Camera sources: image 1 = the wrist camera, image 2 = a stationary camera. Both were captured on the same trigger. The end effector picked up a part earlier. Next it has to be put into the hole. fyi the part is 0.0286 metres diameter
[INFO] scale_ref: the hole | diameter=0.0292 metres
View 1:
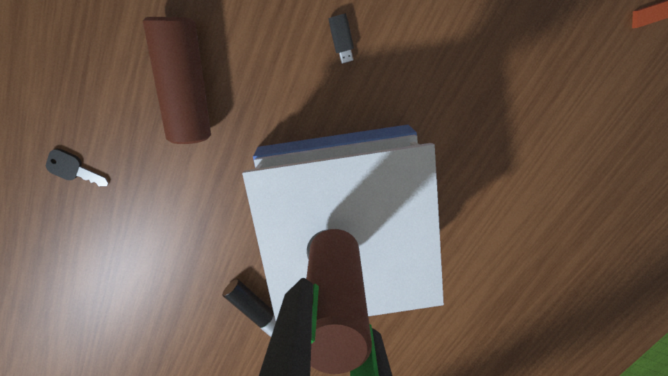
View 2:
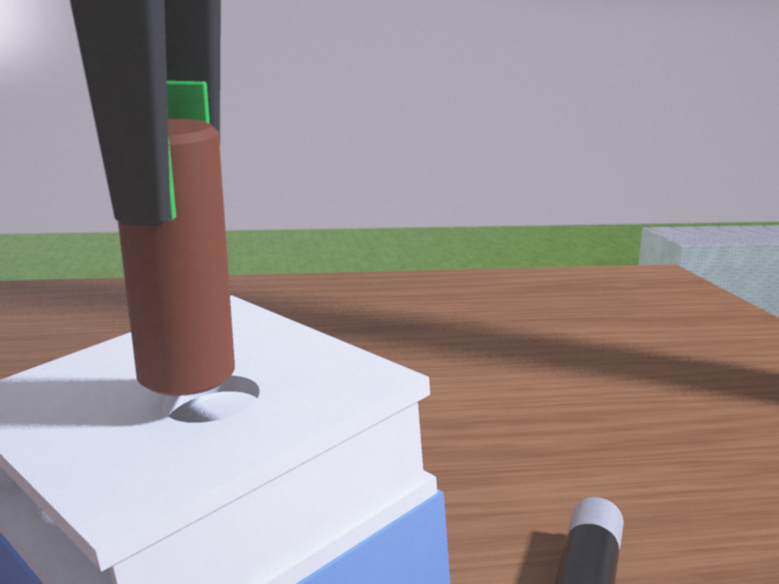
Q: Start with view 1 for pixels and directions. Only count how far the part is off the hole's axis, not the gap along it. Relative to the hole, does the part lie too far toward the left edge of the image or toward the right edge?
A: It lies too far toward the right edge.
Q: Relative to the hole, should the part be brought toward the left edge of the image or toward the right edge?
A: It should be brought toward the left edge.
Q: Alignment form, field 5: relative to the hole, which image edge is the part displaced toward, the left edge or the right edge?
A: Right edge
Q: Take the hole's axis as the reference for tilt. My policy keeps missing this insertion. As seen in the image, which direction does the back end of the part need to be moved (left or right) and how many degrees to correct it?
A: Right, 3 degrees
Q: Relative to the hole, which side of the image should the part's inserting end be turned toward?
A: Left
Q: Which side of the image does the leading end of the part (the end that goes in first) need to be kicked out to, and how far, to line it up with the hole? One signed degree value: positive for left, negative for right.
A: 3°
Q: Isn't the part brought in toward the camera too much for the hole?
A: Yes
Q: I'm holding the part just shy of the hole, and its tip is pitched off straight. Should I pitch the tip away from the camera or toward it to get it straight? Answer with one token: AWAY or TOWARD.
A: AWAY
